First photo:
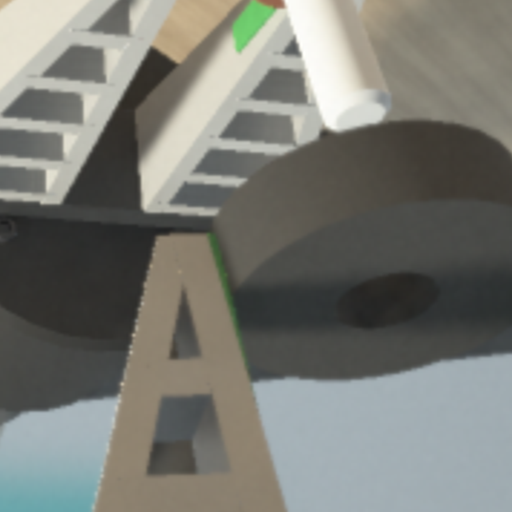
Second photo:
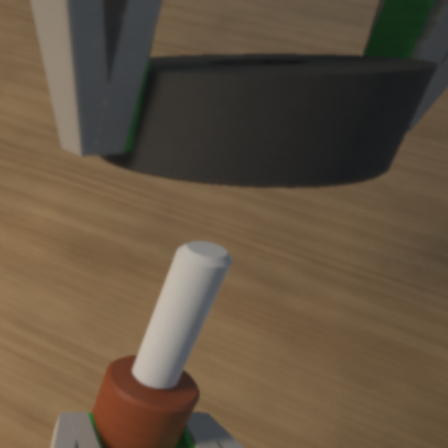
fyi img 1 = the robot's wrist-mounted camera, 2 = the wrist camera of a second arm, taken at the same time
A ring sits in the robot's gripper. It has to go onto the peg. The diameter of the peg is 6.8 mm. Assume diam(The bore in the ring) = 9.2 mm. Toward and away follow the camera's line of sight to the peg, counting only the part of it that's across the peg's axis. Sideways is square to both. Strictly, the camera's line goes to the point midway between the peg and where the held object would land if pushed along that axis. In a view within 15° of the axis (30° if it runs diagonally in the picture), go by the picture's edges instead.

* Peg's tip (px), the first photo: [359, 117]
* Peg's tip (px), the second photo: [206, 249]
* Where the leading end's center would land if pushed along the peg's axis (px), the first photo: [326, 125]
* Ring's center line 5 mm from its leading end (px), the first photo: [373, 265]
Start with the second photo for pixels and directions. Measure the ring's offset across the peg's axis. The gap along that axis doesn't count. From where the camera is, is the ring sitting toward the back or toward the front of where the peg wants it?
front
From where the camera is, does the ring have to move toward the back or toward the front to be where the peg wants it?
back
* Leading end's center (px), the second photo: [228, 155]
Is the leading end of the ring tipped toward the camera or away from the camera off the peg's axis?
Toward
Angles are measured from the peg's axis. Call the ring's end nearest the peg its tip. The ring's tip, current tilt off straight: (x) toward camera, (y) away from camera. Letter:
x
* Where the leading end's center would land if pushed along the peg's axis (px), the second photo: [189, 254]
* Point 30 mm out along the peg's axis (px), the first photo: [456, 391]
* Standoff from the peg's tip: 12.0 mm
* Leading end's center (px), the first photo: [358, 223]
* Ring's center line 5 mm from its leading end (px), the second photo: [243, 106]
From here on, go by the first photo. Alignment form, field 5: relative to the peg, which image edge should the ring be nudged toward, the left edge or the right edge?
Right edge
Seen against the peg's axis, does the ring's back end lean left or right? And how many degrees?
Right, 2 degrees
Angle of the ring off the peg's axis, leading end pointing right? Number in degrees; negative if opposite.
-2
